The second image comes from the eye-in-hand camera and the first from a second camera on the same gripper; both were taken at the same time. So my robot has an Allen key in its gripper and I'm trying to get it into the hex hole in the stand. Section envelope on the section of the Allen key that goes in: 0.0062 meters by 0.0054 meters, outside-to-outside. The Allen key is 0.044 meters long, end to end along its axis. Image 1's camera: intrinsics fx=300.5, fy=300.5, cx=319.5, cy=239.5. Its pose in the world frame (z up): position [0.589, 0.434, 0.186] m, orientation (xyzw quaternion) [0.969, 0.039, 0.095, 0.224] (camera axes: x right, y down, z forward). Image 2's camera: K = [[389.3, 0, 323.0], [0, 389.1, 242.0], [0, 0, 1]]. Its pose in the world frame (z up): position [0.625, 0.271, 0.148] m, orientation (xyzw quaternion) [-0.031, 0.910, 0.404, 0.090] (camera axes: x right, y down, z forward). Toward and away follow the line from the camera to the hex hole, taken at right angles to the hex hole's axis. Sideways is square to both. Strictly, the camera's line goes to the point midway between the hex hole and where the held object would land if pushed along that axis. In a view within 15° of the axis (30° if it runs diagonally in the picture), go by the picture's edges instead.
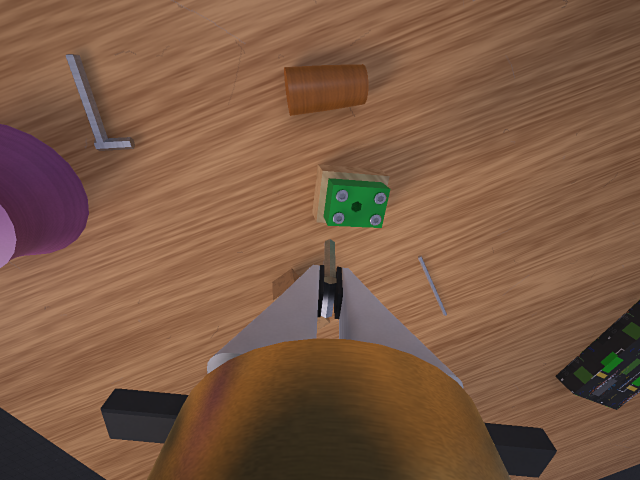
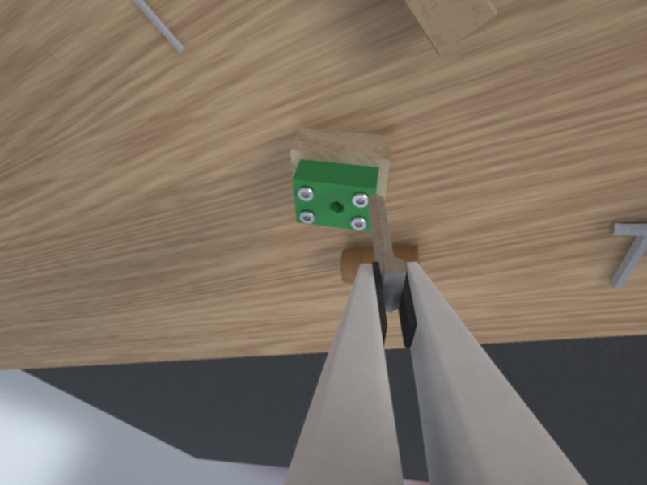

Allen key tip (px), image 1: [329, 243]
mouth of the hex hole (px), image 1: [356, 207]
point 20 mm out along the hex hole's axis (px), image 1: [367, 220]
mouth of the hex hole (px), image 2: [336, 207]
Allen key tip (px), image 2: [375, 200]
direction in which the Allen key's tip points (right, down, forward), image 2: [-0.01, -0.74, 0.67]
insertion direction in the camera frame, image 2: [0.19, -0.73, 0.66]
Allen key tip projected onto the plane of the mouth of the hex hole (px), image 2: [378, 178]
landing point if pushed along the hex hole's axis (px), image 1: [325, 234]

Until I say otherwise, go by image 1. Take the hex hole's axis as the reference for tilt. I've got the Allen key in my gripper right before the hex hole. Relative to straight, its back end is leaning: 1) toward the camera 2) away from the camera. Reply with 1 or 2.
1

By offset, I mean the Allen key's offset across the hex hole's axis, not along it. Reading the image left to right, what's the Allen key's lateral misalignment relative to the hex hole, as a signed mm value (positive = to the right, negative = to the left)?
-23.3 mm

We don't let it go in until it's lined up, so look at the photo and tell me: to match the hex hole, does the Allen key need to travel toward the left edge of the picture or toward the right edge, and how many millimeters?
Toward the right edge, 23.3 mm

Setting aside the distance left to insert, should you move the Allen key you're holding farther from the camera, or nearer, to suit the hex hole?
Nearer

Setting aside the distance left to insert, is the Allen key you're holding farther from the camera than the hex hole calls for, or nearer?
Farther

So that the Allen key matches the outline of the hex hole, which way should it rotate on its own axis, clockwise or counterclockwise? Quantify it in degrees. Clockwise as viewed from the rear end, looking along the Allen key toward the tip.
1 degree clockwise

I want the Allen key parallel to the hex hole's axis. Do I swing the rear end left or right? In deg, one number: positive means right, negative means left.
9

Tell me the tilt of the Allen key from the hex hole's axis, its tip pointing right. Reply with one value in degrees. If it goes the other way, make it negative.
9

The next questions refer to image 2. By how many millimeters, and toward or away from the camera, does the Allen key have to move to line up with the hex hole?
19.2 mm away from the camera.
